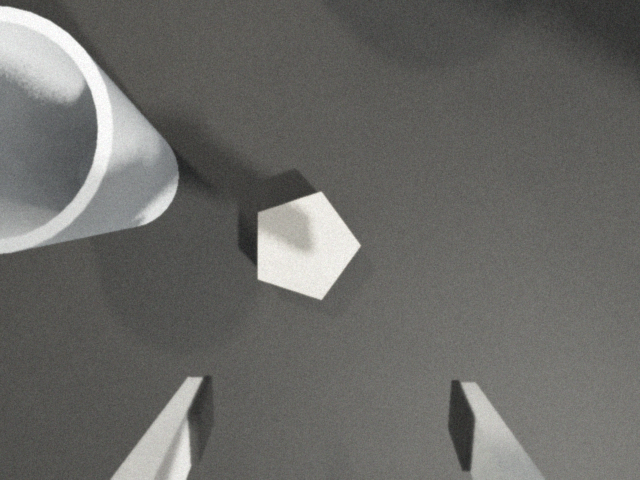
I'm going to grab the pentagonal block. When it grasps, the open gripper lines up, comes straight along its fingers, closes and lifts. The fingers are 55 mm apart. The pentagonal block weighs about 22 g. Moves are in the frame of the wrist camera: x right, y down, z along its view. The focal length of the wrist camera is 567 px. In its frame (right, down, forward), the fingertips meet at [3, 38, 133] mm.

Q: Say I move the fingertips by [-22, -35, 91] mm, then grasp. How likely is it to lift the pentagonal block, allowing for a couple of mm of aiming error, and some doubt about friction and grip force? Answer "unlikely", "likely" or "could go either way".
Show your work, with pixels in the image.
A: Open fingertips: [200, 246] and [339, 248]
Their height above the table: 12 mm
Way in: a finger hits the pentagonal block at [341, 272].
Answer: unlikely
